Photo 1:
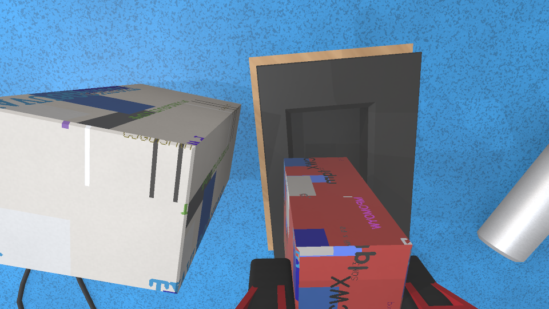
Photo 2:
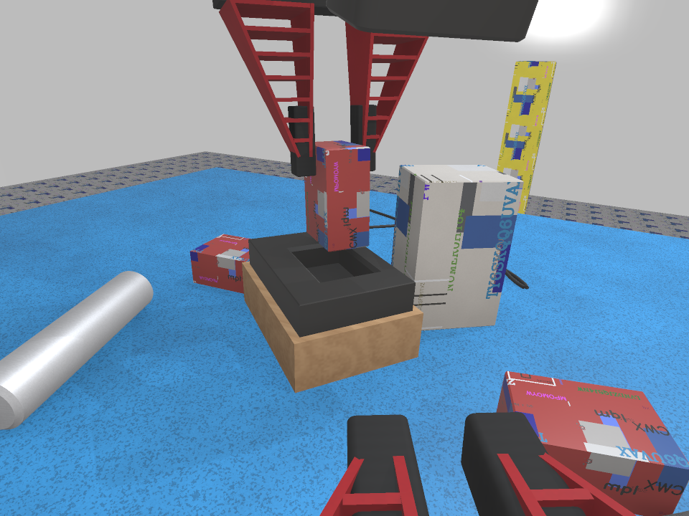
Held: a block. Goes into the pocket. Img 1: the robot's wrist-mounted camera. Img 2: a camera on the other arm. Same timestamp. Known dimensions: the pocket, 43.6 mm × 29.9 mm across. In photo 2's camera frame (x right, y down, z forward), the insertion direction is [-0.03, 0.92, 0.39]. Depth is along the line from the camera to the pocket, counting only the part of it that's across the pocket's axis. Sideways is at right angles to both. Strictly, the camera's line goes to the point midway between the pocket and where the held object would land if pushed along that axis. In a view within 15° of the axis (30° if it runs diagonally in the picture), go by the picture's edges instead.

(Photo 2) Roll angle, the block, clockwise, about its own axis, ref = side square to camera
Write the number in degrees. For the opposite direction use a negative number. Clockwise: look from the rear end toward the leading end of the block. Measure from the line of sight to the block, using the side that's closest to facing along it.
-21
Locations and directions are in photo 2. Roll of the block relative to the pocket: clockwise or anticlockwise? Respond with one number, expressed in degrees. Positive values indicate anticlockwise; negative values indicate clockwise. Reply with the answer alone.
-4
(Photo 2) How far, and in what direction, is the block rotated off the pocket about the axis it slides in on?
4 degrees clockwise
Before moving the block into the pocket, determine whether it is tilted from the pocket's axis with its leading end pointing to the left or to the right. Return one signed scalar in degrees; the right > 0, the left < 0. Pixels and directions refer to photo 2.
2
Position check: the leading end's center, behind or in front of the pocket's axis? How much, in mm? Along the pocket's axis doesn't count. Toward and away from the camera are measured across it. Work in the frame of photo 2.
15 mm behind
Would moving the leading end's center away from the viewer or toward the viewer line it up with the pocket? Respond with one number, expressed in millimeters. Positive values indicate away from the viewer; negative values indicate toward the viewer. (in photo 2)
-15
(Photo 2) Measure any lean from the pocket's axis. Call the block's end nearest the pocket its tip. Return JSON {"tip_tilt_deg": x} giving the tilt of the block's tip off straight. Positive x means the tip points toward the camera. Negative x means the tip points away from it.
{"tip_tilt_deg": 2}
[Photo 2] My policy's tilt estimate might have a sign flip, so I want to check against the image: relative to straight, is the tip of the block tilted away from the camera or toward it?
The tip is tilted toward the camera.
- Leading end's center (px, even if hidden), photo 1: (313, 201)
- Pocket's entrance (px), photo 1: (331, 165)
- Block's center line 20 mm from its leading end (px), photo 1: (322, 231)
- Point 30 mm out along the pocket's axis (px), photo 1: (350, 198)
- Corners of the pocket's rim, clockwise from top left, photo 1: (290, 114), (370, 107), (368, 211), (297, 216)
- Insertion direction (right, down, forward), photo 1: [0.01, -0.29, 0.96]
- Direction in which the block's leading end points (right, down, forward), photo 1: [-0.02, -0.34, 0.94]
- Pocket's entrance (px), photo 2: (331, 259)
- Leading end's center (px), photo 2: (336, 239)
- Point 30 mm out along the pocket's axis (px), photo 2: (332, 204)
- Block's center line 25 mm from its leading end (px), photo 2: (335, 195)
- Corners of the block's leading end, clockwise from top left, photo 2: (308, 233), (342, 228), (367, 246), (328, 252)
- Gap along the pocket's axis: 6 mm
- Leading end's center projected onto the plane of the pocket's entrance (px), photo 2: (336, 249)
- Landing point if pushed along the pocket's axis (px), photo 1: (311, 194)
